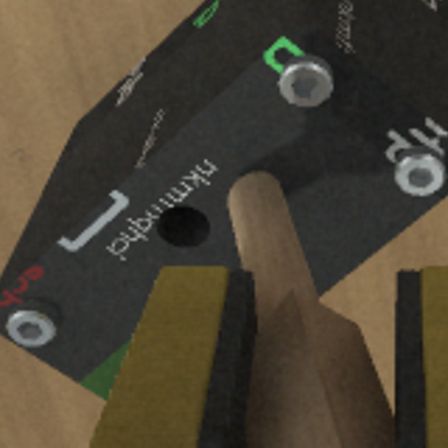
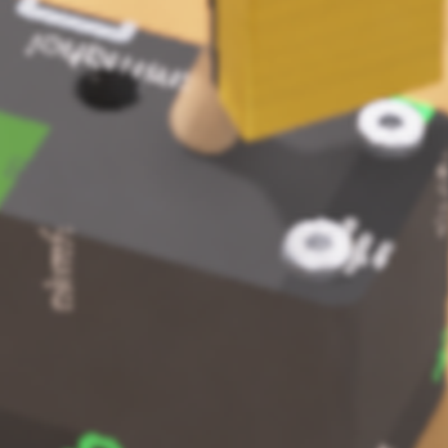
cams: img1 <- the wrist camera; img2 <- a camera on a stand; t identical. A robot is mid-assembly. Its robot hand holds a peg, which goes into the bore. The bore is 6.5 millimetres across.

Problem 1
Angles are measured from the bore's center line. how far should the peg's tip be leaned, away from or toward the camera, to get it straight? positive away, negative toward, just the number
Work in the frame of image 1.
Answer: -14°

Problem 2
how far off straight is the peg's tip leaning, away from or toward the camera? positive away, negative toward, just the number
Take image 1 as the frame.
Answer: +14°

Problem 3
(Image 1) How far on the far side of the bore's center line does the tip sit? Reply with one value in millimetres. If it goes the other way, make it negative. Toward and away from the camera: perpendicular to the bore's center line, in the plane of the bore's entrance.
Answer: -7.9

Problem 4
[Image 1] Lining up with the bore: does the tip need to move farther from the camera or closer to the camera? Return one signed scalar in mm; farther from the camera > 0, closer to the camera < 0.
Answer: 7.9

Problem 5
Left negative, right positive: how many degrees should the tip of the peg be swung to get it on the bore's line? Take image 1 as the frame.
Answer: 16°
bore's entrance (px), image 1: [183, 226]
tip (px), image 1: [254, 196]
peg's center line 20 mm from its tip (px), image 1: [291, 324]
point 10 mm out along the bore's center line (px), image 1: [162, 302]
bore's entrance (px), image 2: [109, 89]
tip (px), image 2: [204, 123]
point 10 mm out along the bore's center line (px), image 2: [108, 5]
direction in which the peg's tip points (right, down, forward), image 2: [-0.29, 0.58, 0.76]
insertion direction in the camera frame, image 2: [-0.02, 0.78, 0.62]
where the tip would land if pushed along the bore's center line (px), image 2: [204, 134]
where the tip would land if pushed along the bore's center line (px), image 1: [256, 188]

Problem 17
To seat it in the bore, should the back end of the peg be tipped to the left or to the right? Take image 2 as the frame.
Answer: left

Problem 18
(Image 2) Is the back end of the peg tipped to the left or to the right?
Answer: right

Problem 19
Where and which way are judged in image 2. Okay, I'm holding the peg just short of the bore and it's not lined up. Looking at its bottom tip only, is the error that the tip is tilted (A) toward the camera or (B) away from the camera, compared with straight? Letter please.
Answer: B

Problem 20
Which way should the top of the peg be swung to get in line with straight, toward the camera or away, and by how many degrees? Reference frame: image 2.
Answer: Away from the camera, 14°
